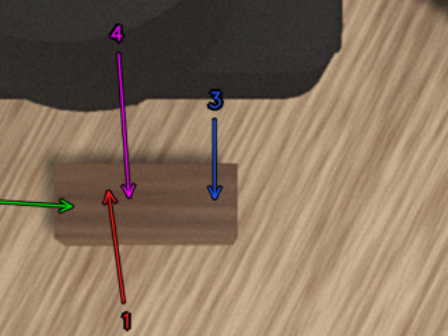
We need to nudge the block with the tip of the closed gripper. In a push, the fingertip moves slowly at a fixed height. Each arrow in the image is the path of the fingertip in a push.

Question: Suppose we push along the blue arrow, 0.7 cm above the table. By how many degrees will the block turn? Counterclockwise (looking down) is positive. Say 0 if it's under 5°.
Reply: -31
